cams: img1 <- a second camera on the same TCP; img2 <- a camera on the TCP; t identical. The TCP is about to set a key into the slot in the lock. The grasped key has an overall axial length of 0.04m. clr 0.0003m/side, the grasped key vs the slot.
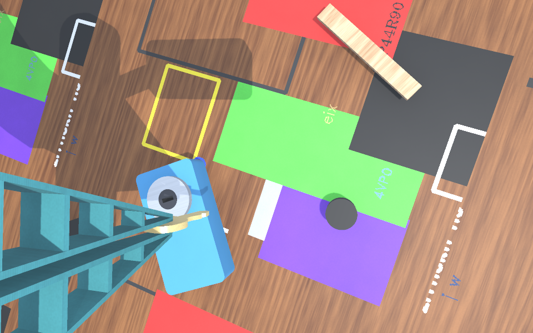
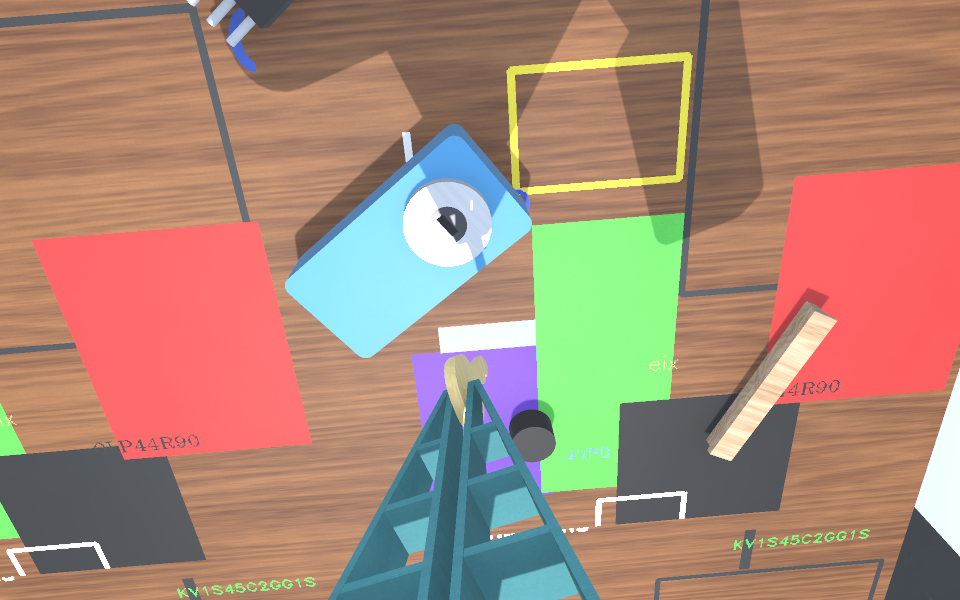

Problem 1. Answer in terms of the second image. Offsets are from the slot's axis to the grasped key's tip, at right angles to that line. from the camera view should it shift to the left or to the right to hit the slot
to the left
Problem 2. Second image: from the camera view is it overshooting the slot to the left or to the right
to the right
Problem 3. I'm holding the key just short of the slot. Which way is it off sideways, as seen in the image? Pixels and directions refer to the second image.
Right.
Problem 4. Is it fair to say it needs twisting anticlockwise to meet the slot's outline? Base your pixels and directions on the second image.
Yes
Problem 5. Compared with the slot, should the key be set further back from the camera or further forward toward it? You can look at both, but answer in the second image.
Further forward
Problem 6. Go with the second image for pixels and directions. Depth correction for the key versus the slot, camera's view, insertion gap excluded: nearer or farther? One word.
nearer
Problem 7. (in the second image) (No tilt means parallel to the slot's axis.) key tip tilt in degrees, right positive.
12
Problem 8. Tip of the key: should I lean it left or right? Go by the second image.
Left.
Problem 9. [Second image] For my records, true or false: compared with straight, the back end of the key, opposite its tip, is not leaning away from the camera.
True
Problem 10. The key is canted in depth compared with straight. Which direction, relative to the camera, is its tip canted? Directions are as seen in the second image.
Away from the camera
